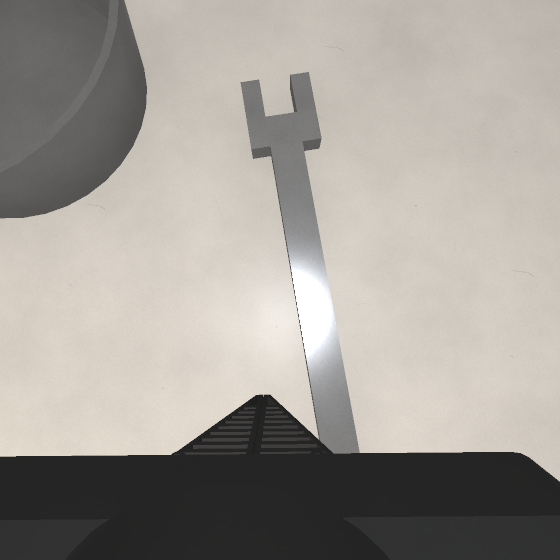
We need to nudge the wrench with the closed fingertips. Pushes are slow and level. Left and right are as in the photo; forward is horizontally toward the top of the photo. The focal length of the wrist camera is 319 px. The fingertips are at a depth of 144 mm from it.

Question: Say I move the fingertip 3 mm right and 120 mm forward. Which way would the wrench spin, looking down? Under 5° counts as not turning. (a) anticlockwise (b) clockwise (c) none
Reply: c

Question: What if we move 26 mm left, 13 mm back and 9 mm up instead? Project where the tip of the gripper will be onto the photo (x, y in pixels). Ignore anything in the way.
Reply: [200, 438]
